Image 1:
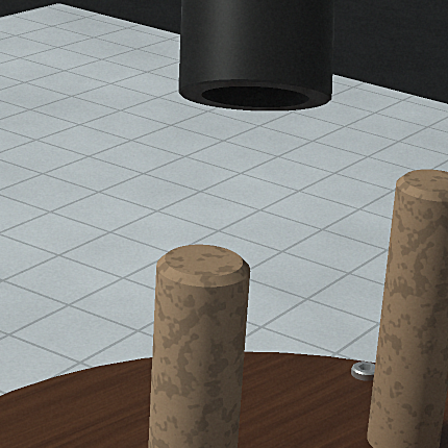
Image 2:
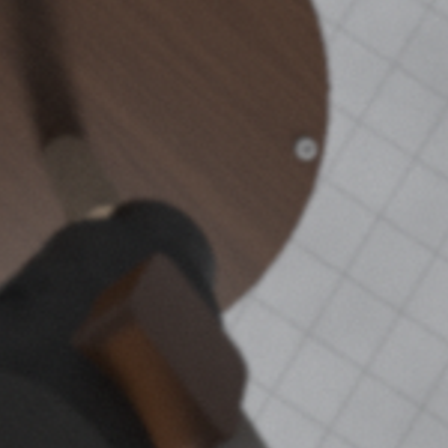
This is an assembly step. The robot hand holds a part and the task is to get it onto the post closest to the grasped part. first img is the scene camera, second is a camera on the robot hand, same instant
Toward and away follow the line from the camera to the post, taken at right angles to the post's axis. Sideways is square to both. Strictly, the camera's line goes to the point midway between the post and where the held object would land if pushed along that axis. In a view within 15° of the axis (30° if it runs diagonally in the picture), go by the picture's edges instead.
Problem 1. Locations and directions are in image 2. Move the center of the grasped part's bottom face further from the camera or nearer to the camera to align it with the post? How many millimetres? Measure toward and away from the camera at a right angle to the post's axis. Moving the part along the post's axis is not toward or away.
4.1 mm further
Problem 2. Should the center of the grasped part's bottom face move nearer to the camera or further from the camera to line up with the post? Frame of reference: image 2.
Further
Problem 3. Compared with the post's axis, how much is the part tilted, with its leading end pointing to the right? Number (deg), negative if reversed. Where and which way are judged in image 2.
25
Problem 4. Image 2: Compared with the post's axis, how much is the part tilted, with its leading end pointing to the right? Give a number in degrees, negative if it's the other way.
25
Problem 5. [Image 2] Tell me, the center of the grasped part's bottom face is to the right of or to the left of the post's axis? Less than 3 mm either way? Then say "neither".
Right
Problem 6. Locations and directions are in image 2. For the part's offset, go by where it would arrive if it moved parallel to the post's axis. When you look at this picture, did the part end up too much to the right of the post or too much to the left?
right
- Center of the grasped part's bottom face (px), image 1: [255, 97]
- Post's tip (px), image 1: [204, 260]
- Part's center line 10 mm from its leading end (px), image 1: [257, 33]
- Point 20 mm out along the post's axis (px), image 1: [210, 144]
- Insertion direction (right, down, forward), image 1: [-0.09, 0.91, 0.41]
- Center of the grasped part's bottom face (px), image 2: [154, 258]
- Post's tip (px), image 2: [108, 234]
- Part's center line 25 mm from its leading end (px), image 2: [119, 320]
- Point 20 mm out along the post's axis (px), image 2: [128, 271]
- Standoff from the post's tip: 29.2 mm
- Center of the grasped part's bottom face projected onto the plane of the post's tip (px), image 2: [120, 206]
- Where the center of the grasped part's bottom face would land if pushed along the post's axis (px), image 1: [243, 269]
